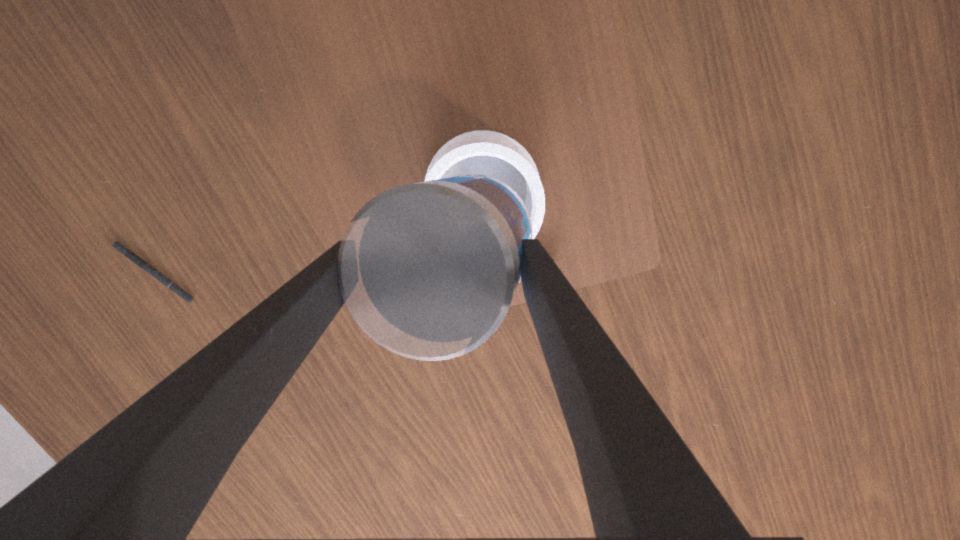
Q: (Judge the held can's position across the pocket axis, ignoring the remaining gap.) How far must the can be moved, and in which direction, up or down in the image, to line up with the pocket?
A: 0.9 mm up
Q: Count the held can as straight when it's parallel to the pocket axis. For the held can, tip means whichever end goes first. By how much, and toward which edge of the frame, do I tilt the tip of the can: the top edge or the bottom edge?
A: 8.6° toward the top edge
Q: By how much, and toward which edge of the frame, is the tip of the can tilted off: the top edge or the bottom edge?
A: 8.6° toward the bottom edge
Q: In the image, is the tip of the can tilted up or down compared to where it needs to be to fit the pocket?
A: down
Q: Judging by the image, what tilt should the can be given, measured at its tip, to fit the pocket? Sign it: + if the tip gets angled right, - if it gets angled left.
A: -8.9°
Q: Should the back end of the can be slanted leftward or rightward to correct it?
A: It should be slanted rightward.
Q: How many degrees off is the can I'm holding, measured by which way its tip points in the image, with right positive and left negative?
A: 8.9°
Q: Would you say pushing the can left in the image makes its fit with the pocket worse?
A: Yes
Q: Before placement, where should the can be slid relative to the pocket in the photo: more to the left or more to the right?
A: It should be slid more to the right.
